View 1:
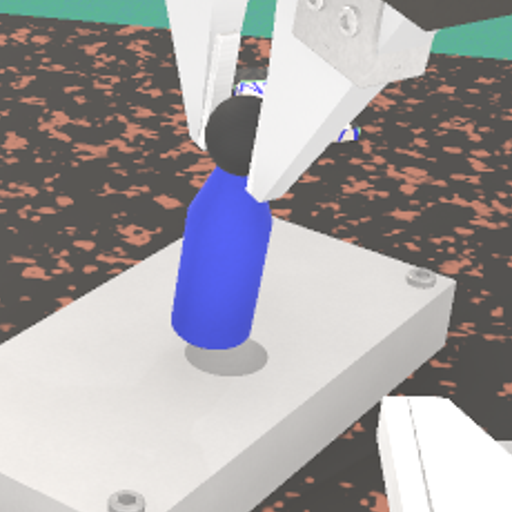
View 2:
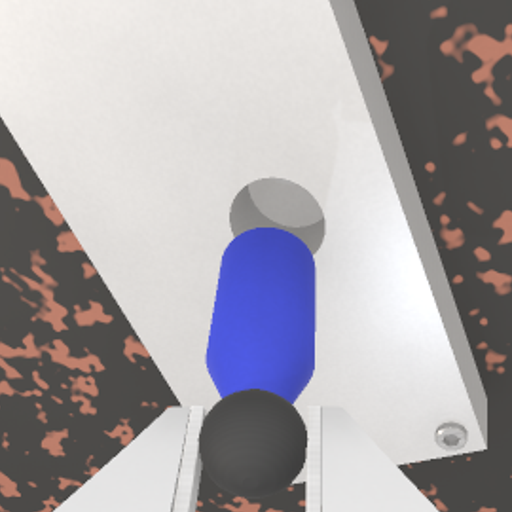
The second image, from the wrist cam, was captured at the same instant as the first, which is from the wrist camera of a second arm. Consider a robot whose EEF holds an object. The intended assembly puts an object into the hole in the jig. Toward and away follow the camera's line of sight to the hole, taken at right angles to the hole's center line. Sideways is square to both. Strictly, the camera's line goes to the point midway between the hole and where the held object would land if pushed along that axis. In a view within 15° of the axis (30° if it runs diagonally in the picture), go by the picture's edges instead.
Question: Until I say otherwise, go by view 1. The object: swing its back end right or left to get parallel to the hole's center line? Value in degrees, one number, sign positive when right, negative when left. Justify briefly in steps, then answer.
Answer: Leading end at (210, 326)
30 mm back along its center line: (235, 189)
If it were straight, that would be at (222, 177)
The difference has a component of 13.7 px right
At about 5.77 px/mm, that's 13.7 / 5.77 = 2.4 mm
Its back end leans asin(2.4 / 30) = 5° that way, so its leading end points left
Final answer: -5
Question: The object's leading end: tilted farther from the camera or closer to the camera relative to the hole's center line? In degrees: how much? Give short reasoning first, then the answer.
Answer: Leading end at (210, 326)
30 mm back along its center line: (235, 189)
If it were straight, that would be at (222, 177)
The difference has a component of 9.3 px closer to the camera
At about 2.42 px/mm, that's 9.3 / 2.42 = 3.8 mm
Its back end leans asin(3.8 / 30) = 7° that way, so its leading end points farther from the camera
Final answer: Farther, 7 degrees
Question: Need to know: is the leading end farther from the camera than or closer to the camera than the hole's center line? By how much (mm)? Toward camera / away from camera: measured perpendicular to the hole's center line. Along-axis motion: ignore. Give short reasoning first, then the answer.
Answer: View 1: leading end at (210, 326), hole at (226, 354)
View 2: leading end at (268, 268), hole at (277, 223)
Let g be the gap along the axis, d the offset away from view 1's camera, and s the offset to the right in view 1
s ≈ -3.4 mm
In view 1 it looks 5.0 mm out along the axis: 0.86 g + 0.51 d = 5.0
In view 2 it looks 1.2 mm across the axis (right is positive): -0.96 d + 0.26 s = 1.2
Solving: g = 7.1 mm, d = -2.2 mm
Final answer: Closer, 2.2 mm
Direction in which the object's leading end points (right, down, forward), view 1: [-0.11, 0.74, 0.67]
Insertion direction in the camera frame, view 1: [-0.04, 0.82, 0.57]
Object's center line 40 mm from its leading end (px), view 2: (254, 440)
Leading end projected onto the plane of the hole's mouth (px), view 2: (276, 245)
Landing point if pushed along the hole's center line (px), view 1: (208, 358)
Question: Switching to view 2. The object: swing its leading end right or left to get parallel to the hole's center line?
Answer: Right
